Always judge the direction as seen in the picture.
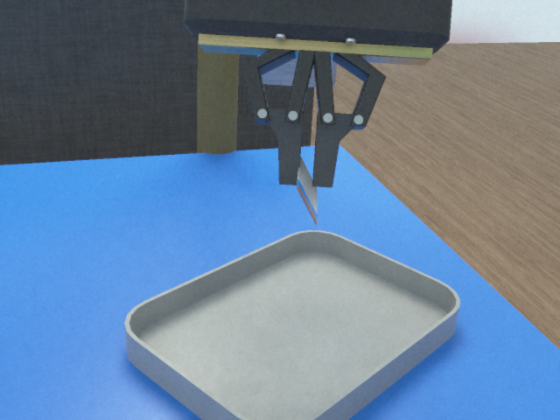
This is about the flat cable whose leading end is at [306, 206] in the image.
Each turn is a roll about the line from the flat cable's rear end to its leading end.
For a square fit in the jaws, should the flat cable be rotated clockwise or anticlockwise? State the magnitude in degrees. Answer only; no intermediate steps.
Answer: 28 deg clockwise
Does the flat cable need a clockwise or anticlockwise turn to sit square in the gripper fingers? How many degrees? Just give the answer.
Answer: 28 deg clockwise
